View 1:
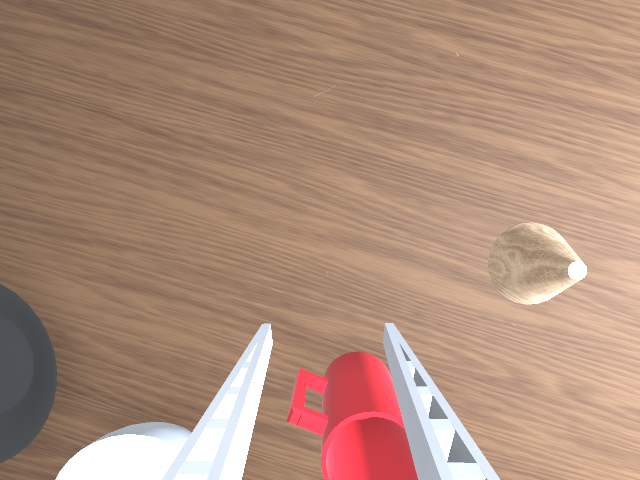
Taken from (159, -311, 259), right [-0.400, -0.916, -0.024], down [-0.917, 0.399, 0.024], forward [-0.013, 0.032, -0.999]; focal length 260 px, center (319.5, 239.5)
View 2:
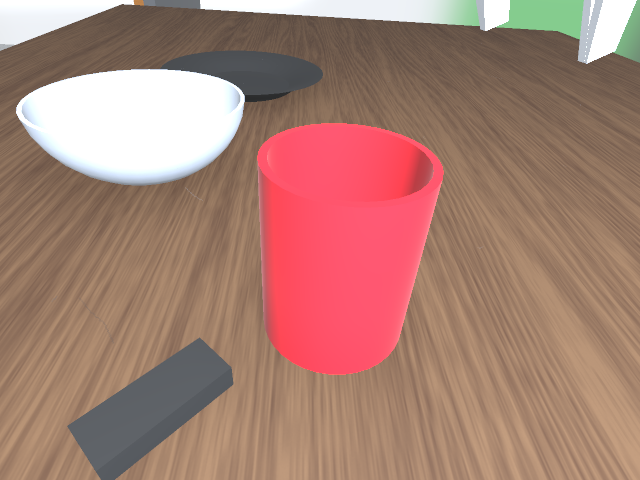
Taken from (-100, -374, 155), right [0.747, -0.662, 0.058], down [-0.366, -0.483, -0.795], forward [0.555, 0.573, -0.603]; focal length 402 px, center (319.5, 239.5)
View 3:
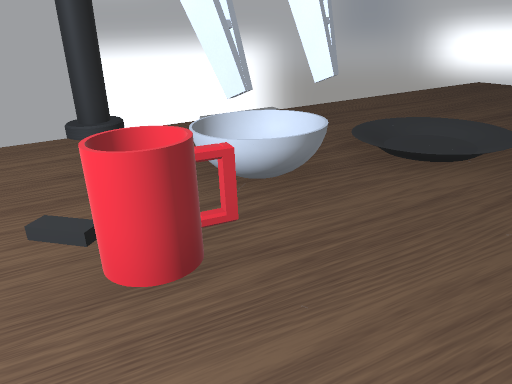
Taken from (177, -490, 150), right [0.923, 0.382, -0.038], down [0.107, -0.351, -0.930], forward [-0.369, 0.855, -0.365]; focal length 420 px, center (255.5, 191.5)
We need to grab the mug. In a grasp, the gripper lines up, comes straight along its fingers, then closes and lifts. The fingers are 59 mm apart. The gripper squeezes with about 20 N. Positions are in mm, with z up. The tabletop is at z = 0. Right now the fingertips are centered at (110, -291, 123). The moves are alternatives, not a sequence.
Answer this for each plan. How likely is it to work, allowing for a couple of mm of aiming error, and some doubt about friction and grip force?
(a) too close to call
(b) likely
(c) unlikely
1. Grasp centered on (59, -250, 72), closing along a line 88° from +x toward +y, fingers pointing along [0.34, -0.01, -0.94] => c
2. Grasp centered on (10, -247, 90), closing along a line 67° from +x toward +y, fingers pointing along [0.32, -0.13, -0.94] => a
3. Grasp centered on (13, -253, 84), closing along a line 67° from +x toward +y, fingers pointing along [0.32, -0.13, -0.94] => b
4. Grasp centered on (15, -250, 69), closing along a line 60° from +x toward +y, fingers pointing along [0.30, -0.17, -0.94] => b
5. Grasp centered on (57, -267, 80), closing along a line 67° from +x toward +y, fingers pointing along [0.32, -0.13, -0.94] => c
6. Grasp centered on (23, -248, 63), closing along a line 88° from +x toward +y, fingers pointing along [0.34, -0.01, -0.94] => b
